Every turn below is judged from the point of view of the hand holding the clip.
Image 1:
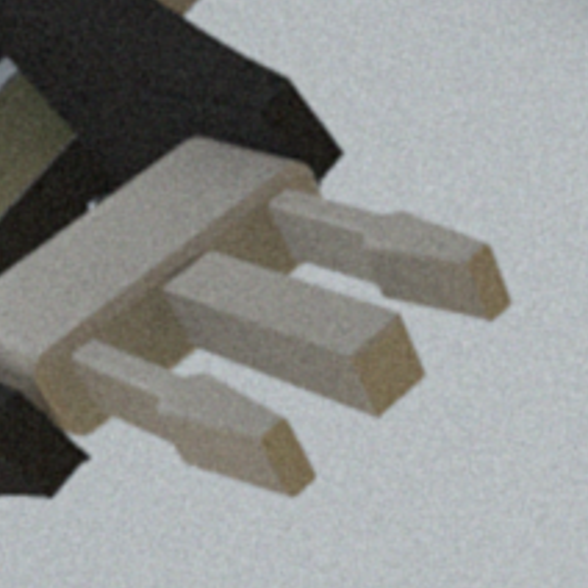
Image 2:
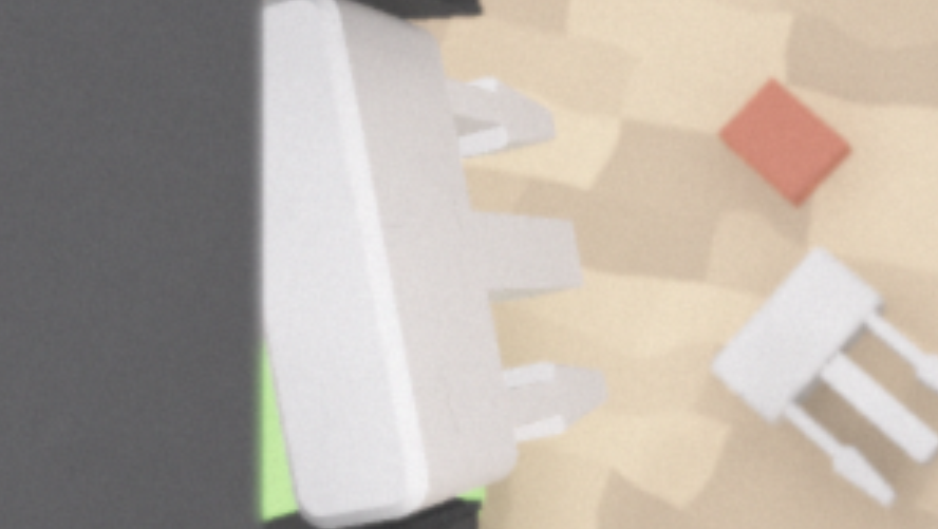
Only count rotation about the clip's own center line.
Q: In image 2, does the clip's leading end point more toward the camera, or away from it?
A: Away
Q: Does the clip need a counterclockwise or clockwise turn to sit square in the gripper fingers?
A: Clockwise
